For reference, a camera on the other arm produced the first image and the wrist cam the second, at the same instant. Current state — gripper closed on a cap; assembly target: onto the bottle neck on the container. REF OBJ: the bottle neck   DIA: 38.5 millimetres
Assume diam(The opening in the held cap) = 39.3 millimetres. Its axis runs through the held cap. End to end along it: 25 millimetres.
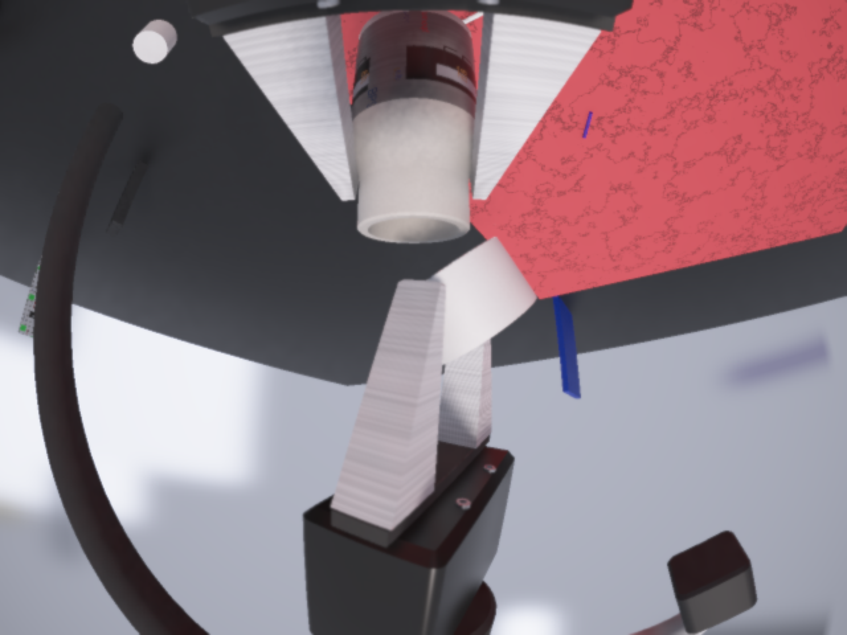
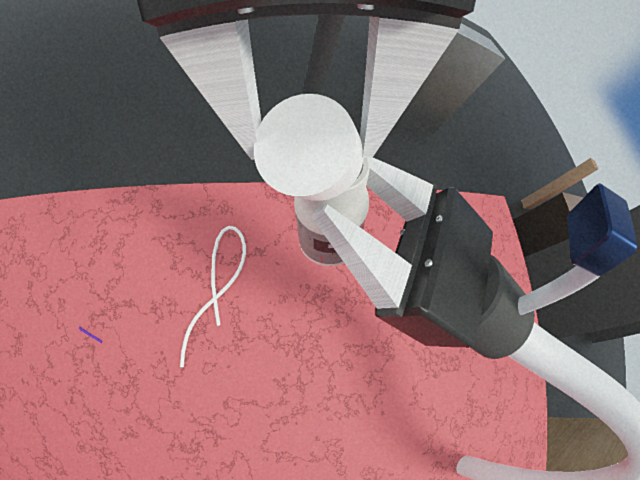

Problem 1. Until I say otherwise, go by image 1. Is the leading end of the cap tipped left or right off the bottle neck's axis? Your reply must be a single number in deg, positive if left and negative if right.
34
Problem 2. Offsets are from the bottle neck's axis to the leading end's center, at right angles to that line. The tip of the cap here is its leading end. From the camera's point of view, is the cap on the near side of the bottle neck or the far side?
The far side.
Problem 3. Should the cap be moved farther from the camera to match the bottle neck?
No
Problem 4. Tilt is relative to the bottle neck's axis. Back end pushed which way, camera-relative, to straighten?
Toward the camera.
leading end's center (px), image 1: [444, 271]
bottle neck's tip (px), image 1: [413, 231]
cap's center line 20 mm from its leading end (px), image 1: [477, 319]
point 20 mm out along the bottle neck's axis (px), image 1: [413, 288]
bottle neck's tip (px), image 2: [334, 163]
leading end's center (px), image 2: [318, 156]
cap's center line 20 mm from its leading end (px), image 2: [305, 145]
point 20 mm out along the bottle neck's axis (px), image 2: [335, 135]
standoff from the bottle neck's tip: 14 mm
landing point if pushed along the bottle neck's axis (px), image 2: [318, 174]
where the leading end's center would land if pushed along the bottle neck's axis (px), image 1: [444, 234]
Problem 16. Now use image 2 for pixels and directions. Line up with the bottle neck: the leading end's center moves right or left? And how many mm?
right, 8 mm
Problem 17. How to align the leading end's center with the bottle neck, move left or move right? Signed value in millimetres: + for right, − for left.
8
